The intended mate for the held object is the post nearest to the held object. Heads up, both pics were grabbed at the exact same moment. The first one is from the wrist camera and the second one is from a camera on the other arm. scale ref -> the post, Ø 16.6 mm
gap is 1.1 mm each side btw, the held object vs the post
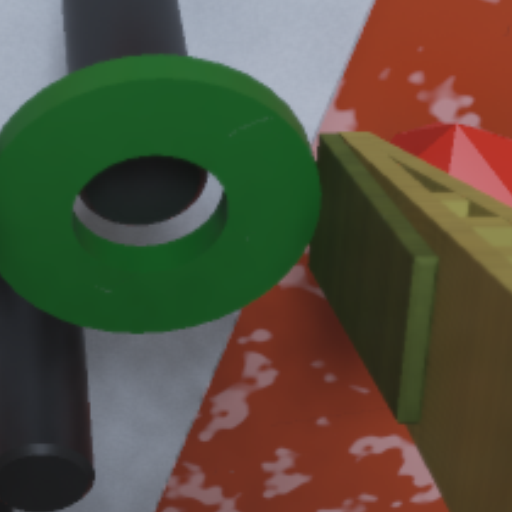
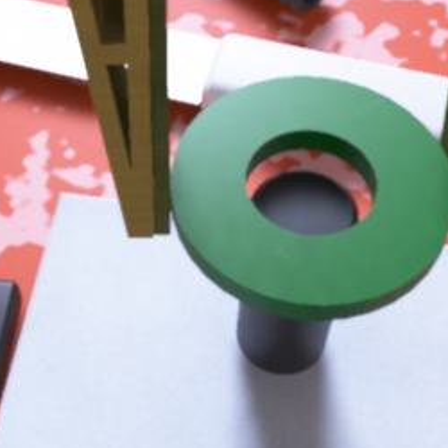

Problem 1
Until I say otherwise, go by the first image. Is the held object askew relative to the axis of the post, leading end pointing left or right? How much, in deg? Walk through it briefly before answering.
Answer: Leading end at [146, 189]
10 mm back along its center line: [153, 244]
If it were straight, that would be at [153, 245]
The difference has a component of 0.1 px right
At about 8.56 px/mm, that's 0.1 / 8.56 = 0.0 mm
Its rear end leans asin(0.0 / 10) = 0° that way
Answer: 0 degrees
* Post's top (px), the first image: [142, 182]
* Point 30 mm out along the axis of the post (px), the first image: [165, 361]
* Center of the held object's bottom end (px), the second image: [307, 199]
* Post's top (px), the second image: [304, 209]
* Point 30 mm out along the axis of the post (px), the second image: [329, 76]
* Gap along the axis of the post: 1.9 mm
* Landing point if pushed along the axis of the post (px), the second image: [305, 206]
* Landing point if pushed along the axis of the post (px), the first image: [145, 179]
